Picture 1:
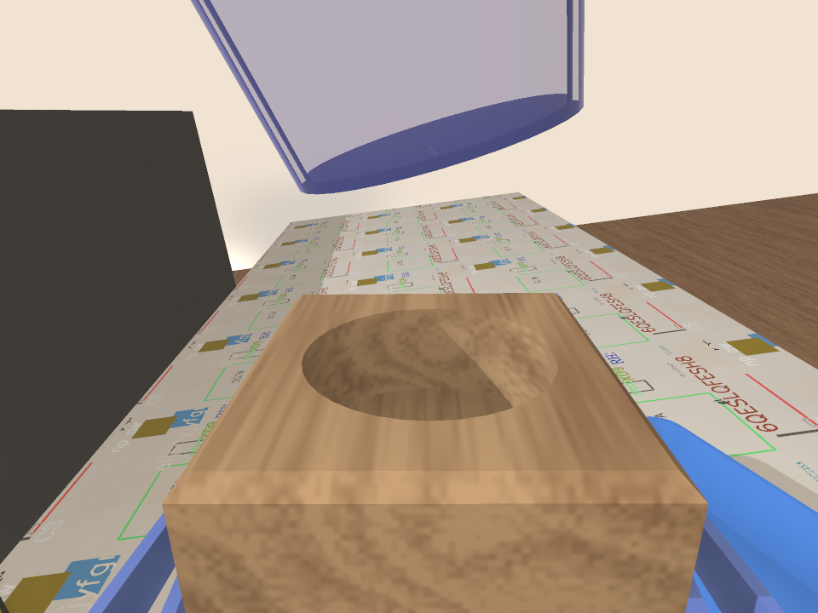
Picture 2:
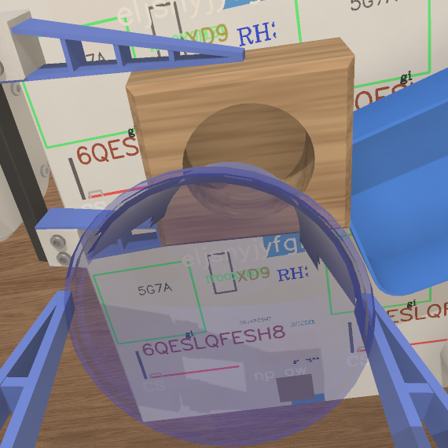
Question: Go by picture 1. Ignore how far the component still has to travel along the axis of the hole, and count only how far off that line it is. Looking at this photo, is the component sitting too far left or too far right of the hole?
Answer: It's sitting too far right.

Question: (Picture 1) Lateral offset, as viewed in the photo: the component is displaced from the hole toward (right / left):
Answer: Right

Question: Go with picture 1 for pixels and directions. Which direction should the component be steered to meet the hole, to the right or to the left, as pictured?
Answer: It should be steered to the left.

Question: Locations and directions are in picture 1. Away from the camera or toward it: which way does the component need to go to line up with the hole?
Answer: away

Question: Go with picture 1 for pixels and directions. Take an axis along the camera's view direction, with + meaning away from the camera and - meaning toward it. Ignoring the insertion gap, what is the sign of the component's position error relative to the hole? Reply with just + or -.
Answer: -

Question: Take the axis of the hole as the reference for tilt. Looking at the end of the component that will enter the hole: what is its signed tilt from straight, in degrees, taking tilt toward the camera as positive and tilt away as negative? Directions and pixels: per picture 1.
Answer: -4°

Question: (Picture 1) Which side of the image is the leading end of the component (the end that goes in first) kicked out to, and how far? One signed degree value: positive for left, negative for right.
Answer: -15°

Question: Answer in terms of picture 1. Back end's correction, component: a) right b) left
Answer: a

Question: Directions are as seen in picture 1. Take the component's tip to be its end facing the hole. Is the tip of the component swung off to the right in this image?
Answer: Yes.
